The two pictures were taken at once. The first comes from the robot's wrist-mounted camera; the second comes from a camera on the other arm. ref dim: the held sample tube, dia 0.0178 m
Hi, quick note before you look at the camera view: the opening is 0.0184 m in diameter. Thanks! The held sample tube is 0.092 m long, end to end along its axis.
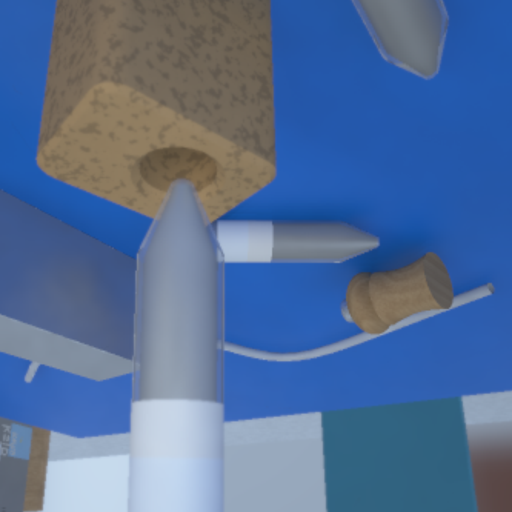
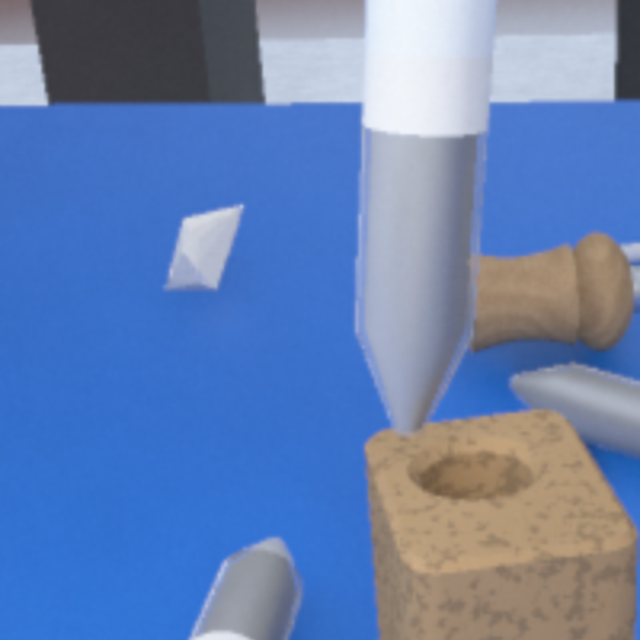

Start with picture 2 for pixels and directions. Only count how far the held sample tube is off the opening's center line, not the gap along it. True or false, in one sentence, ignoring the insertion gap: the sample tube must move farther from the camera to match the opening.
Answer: True, it must move farther from the camera.
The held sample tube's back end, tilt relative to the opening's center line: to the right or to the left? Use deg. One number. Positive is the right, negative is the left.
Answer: +6
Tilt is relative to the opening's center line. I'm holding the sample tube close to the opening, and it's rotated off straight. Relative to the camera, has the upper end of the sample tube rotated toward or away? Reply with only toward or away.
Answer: away
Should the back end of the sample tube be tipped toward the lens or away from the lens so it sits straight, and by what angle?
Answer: Toward the lens, 6°
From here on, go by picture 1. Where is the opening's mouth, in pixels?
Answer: x=178, y=178
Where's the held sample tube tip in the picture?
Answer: x=182, y=184
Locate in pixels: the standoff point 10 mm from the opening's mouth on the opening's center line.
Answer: x=176, y=214
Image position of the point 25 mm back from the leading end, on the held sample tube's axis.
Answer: x=179, y=299
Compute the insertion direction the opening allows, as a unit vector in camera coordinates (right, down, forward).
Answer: [0.02, -0.94, 0.34]
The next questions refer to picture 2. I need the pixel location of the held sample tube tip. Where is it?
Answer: x=408, y=432
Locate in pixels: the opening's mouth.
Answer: x=475, y=467
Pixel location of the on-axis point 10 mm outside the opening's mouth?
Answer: x=473, y=411
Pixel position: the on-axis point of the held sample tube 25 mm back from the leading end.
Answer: x=417, y=272
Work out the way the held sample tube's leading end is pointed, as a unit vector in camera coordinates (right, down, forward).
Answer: [-0.03, 0.91, 0.41]
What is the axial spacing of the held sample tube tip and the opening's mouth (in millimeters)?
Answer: 11.2 mm
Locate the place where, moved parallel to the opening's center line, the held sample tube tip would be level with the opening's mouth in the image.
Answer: x=412, y=495
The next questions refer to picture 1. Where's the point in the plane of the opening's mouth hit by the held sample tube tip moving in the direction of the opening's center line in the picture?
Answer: x=183, y=140
